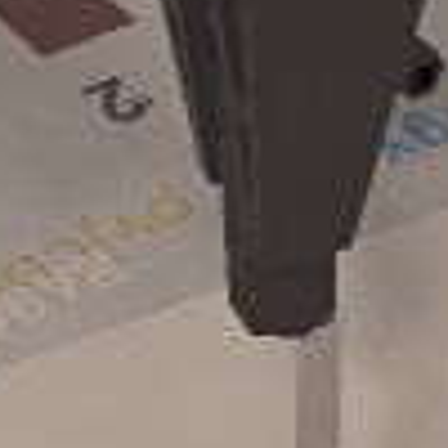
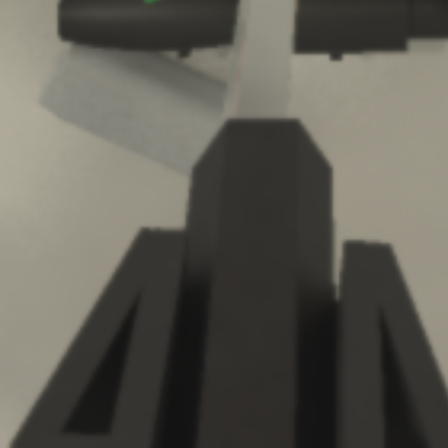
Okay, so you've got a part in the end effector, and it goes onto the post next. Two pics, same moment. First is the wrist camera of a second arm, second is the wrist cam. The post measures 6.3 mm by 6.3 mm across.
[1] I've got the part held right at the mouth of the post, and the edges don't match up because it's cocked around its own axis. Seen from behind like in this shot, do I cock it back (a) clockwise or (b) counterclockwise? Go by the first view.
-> b

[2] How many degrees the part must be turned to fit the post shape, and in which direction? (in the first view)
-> 13° counterclockwise
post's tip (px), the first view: [314, 313]
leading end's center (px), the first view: [283, 308]
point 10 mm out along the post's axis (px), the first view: [314, 252]
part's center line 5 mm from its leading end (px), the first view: [281, 277]
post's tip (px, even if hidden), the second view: [246, 187]
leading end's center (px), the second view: [262, 165]
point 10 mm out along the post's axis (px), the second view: [237, 263]
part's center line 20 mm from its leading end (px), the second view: [254, 329]
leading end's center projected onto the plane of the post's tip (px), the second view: [263, 158]
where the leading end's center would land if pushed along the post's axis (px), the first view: [283, 314]
